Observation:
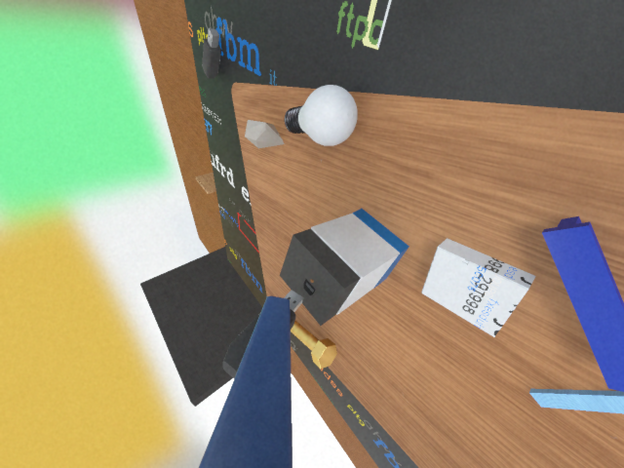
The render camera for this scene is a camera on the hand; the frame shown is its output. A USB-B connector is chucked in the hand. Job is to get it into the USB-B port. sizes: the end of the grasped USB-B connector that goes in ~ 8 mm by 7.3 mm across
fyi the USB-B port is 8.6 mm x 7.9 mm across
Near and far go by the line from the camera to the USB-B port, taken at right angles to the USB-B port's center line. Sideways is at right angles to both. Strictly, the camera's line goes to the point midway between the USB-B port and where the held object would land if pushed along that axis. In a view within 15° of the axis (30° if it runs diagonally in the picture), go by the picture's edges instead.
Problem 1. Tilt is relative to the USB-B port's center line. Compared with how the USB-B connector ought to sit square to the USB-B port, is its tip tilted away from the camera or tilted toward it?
Away from the camera
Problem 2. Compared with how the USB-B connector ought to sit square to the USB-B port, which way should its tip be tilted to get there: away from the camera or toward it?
Toward it
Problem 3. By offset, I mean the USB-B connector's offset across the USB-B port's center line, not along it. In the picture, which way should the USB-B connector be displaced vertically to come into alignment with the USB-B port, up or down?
Up
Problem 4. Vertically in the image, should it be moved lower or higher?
Higher
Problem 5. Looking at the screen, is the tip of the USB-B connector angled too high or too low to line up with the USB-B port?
Too high
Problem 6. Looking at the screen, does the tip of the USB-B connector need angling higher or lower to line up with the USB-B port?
Lower
